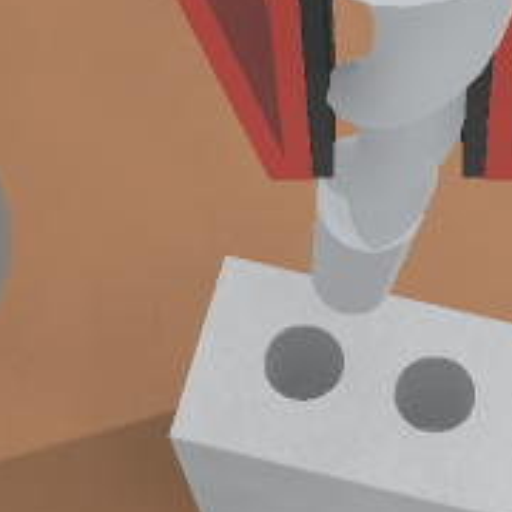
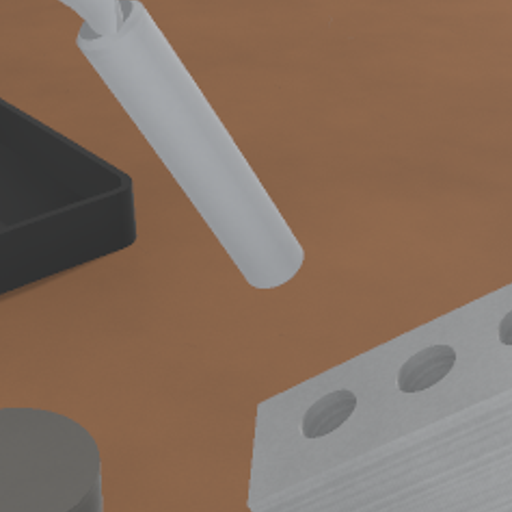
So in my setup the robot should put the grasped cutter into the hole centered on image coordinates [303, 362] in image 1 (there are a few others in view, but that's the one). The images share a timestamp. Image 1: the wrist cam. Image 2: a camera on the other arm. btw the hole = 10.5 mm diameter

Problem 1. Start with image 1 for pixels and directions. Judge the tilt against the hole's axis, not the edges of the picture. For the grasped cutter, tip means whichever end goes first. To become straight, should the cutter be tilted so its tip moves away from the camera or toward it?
It should be tilted so its tip moves toward the camera.

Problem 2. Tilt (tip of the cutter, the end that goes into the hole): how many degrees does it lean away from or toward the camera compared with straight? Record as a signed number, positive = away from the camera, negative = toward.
17.7°

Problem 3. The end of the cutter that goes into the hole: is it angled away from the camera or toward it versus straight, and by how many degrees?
Away from the camera, 17.7°

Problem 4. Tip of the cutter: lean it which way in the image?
Right

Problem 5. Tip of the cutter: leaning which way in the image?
Left

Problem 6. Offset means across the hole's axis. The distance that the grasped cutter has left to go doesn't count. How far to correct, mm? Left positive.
7 mm
